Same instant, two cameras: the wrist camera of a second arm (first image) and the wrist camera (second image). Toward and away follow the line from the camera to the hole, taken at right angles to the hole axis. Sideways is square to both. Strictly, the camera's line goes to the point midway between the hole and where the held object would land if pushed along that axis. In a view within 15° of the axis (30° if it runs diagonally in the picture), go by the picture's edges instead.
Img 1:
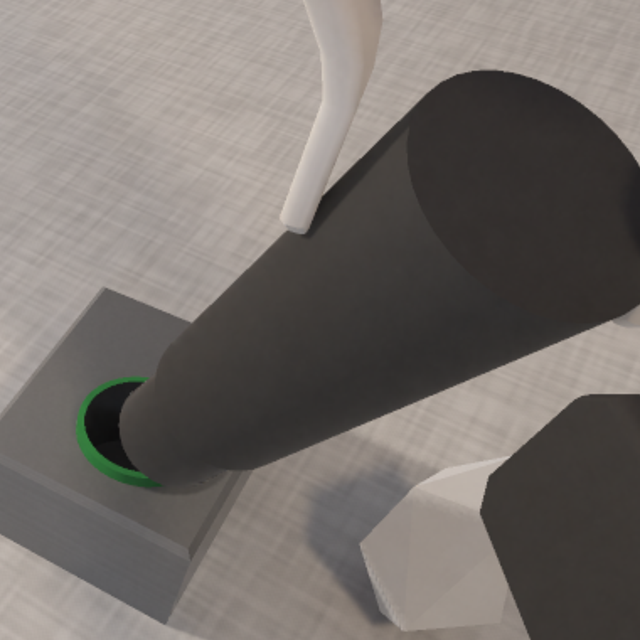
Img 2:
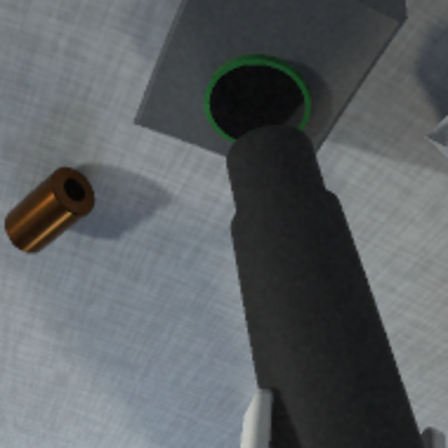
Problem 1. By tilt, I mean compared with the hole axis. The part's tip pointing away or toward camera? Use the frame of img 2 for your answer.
toward
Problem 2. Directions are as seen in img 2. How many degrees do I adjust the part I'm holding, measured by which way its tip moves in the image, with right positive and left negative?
19.9°
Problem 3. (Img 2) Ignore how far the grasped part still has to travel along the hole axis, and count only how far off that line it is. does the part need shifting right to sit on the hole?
no
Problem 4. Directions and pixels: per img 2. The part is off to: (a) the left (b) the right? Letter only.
b
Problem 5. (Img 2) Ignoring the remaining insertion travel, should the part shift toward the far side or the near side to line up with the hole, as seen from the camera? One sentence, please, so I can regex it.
It should shift toward the near side.
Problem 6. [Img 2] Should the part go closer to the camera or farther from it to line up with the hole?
Closer
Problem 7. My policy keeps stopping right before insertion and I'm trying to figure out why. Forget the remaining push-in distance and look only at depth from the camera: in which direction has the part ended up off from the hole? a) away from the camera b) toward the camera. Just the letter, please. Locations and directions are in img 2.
a
